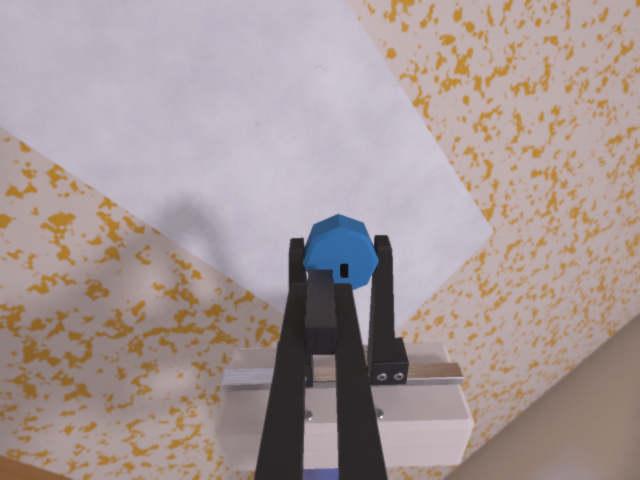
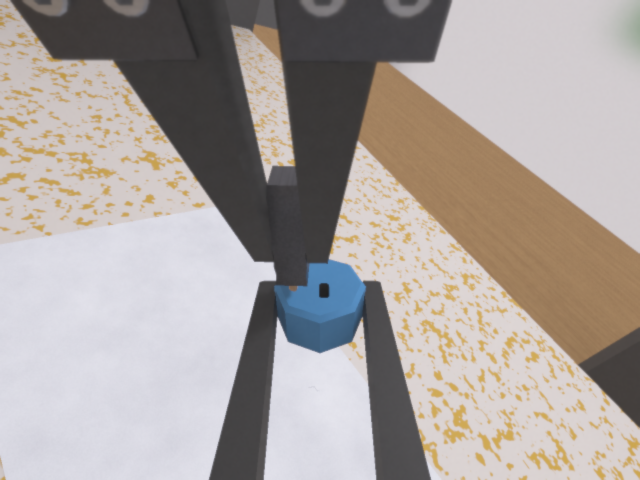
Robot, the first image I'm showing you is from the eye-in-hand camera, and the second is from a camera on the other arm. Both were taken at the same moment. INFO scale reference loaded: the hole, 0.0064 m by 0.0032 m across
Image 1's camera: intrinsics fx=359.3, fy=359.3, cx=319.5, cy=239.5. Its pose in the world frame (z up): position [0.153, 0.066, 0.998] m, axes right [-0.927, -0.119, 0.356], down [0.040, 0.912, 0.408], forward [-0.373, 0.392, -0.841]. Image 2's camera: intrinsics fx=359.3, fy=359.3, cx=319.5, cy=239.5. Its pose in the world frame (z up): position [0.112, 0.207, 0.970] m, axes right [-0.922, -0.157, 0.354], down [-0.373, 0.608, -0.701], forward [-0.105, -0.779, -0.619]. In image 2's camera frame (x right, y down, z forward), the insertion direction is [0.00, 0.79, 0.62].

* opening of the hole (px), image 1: (344, 270)
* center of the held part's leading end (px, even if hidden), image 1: (320, 274)
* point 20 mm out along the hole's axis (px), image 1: (348, 299)
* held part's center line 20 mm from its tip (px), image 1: (320, 305)
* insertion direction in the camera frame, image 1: [0.00, -0.39, 0.92]
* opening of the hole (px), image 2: (324, 290)
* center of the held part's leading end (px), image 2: (294, 286)
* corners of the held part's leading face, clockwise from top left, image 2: (291, 281), (297, 281), (296, 291), (290, 291)
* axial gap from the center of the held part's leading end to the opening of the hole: 2.1 mm
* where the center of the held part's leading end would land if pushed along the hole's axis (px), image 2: (294, 290)
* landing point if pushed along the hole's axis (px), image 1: (320, 272)

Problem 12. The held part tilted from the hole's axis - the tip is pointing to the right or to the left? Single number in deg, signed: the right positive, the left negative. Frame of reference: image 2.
0

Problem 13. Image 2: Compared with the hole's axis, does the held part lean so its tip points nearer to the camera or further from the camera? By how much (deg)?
further, 1°

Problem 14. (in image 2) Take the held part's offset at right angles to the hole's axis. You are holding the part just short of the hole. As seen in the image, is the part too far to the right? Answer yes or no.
No
